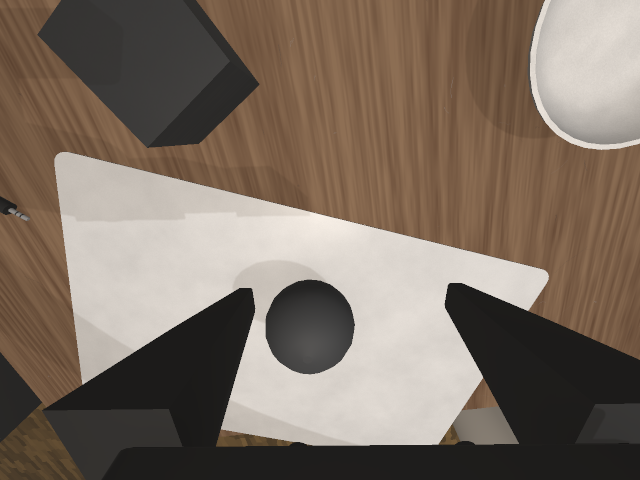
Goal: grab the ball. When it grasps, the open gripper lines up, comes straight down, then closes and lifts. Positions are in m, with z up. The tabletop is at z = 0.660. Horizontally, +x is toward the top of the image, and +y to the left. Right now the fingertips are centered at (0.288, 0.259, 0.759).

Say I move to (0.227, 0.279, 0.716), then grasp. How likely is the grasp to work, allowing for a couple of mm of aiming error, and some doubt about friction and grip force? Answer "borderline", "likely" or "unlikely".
borderline

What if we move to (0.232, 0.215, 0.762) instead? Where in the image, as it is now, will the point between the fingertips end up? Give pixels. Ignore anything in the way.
(426, 386)

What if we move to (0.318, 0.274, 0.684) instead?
(320, 198)

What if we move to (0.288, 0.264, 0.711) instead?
(334, 253)
